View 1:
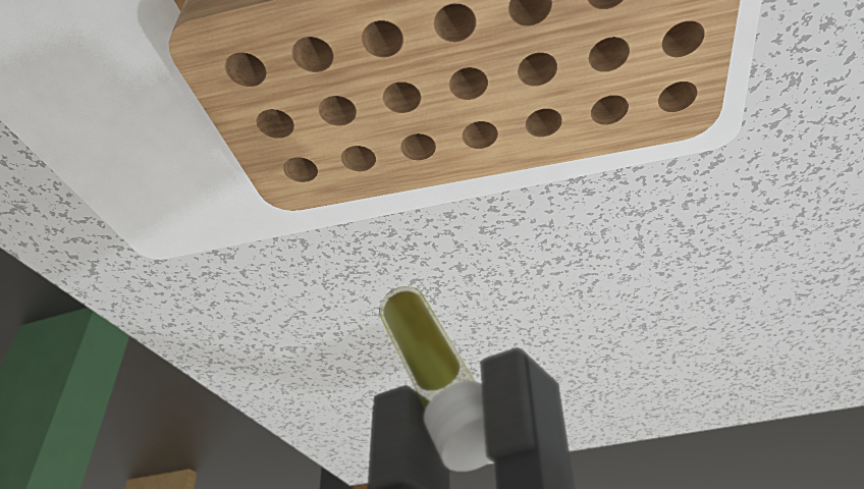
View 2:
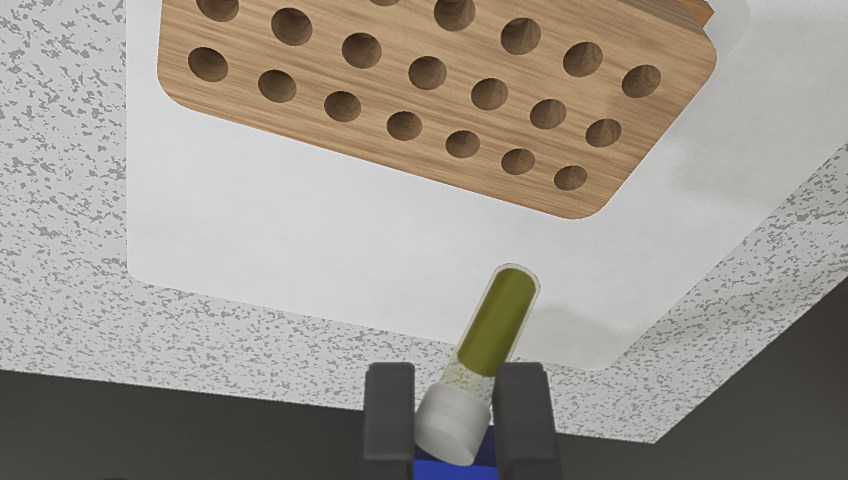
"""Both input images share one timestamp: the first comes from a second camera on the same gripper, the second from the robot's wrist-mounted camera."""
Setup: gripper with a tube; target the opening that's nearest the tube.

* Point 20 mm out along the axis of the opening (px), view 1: (401, 139)
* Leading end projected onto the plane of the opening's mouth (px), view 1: (401, 99)
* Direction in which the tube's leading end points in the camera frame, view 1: [-0.36, -0.51, 0.78]
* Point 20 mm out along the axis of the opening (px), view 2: (494, 131)
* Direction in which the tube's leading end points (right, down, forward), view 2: [0.43, -0.69, 0.58]
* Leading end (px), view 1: (400, 304)
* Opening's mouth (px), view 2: (489, 94)
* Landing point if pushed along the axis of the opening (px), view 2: (491, 92)
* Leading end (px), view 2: (518, 278)
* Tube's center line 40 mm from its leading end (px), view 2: (449, 423)
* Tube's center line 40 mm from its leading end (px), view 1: (466, 425)
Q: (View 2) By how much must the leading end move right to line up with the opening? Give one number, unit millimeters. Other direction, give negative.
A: -1
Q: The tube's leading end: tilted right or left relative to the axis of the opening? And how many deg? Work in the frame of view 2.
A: Right, 26°
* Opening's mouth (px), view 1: (401, 97)
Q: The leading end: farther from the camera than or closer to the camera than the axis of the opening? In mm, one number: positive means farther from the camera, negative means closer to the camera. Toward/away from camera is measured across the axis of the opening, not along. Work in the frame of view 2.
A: -1
